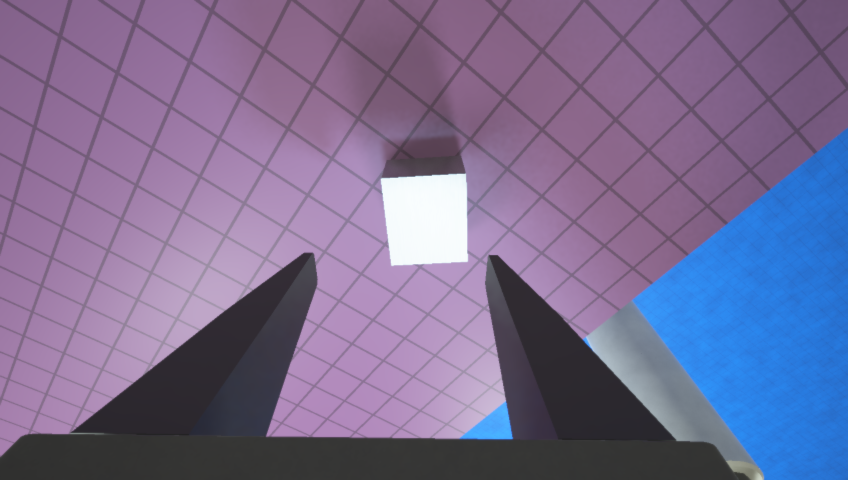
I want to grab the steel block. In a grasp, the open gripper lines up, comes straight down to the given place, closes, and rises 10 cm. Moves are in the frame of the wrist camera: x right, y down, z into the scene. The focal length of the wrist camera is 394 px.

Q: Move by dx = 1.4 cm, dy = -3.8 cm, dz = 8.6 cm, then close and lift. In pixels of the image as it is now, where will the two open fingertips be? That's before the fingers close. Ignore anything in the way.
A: (371, 202) and (486, 204)

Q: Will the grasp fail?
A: No
